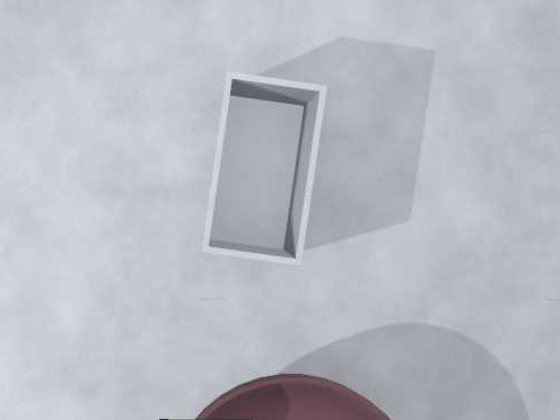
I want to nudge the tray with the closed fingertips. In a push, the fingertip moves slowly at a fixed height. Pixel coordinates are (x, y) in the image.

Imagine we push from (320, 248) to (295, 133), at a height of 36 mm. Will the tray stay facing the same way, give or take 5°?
No.

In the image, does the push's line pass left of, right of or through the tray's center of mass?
Right of it

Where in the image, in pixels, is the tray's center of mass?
(258, 171)

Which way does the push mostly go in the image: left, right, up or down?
up
